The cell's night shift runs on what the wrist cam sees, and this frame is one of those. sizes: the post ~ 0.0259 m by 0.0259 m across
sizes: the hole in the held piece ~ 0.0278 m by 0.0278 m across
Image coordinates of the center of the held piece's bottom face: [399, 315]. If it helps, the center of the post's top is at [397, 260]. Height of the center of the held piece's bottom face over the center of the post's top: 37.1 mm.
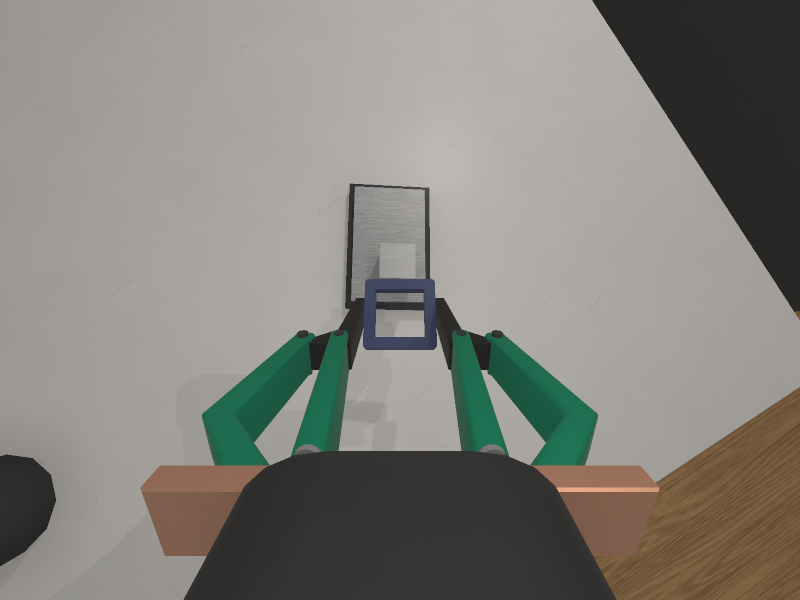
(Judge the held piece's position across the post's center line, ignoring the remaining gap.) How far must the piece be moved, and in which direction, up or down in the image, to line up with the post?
44.1 mm up
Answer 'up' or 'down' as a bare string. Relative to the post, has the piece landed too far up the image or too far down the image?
down
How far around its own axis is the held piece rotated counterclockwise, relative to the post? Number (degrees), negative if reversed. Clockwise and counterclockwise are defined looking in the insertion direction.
0
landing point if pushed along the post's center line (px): [395, 321]
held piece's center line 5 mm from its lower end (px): [399, 313]
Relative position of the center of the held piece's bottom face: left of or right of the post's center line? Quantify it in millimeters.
1.4 mm left
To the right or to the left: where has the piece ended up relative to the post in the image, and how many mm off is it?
To the left, 1.4 mm
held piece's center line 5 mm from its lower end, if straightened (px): [400, 314]
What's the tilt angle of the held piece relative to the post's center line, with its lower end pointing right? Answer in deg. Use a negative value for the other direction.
5
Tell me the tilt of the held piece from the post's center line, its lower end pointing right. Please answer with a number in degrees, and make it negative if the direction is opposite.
5
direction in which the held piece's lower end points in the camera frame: [0.00, 0.31, 0.95]
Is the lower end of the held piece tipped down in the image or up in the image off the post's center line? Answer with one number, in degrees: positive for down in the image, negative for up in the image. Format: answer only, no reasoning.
9
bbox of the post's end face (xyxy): [379, 242, 415, 278]
